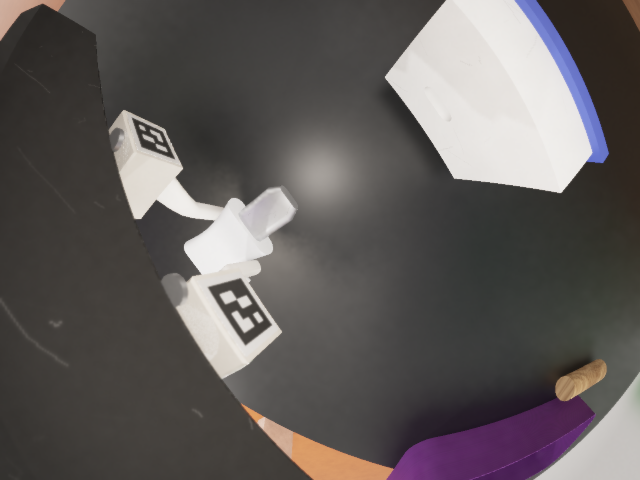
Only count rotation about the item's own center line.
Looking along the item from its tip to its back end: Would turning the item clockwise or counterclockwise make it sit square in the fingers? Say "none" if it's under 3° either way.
clockwise

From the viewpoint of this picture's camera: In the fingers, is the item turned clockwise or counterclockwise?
counterclockwise

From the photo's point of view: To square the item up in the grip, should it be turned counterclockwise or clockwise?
clockwise

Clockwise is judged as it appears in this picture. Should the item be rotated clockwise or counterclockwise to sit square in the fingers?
clockwise
